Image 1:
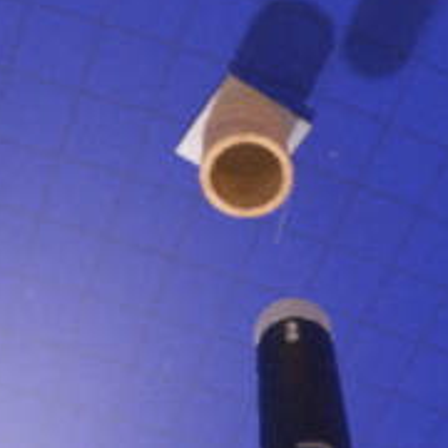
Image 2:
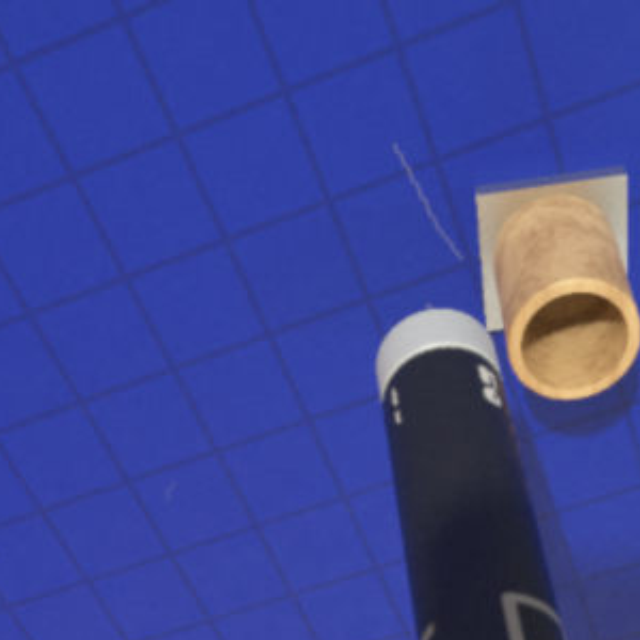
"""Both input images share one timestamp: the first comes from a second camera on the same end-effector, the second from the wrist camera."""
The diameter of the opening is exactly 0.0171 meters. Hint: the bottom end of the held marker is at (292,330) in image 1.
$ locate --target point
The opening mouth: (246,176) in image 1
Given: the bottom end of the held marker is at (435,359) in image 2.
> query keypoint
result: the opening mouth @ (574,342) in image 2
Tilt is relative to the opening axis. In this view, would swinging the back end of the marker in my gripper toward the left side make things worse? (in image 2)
No
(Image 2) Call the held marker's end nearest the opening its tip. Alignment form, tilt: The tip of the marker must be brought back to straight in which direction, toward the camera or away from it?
The tip must be brought back 2.4° away from the camera.
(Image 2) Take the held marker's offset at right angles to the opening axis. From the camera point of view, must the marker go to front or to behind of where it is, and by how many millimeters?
To behind, 18.6 mm
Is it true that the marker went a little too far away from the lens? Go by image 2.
No
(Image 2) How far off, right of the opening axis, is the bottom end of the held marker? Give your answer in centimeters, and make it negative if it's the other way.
-2.05
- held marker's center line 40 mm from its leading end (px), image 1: (303,426)
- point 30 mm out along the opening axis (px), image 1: (251,227)
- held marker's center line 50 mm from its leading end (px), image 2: (482,599)
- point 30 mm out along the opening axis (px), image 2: (600,451)
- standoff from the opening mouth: 2.68 cm
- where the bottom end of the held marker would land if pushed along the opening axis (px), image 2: (424,264)
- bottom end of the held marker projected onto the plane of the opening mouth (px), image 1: (285,276)
